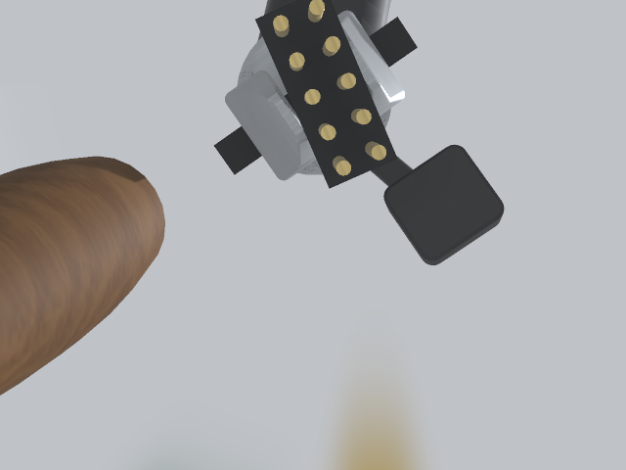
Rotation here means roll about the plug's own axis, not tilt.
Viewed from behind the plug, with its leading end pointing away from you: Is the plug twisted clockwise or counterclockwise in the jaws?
counterclockwise
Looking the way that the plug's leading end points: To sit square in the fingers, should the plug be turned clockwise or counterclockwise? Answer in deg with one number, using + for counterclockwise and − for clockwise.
-11
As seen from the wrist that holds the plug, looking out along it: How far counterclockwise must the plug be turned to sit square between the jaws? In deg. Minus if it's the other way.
-11
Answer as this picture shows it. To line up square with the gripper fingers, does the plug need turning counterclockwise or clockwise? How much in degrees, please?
counterclockwise, 11 deg
